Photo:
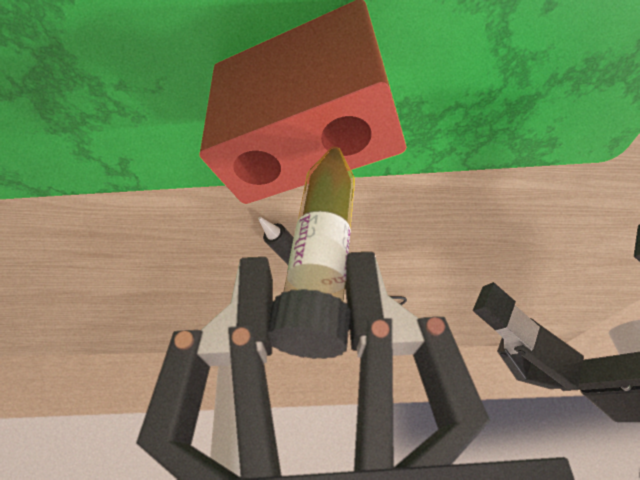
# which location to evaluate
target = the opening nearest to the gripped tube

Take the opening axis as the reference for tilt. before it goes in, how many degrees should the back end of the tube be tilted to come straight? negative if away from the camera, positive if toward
-2°

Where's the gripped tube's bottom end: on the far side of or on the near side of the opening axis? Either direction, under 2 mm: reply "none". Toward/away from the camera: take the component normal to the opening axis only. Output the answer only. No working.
Far side

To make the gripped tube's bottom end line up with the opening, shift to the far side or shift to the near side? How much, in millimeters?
Near side, 3 mm

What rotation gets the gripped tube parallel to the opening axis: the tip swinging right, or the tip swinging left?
Left

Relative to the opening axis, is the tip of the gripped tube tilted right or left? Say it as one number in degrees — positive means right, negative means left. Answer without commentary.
10

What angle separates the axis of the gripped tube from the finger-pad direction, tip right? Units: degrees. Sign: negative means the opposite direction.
10
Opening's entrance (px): (346, 137)
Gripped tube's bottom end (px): (334, 150)
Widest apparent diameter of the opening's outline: 51 px
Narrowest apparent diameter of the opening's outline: 39 px
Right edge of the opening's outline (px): (371, 133)
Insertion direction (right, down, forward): [-0.06, -0.82, 0.57]
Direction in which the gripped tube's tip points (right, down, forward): [0.12, -0.80, 0.58]
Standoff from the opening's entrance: 4 mm
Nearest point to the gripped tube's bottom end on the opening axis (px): (347, 144)
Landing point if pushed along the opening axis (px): (334, 143)
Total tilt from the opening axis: 11°
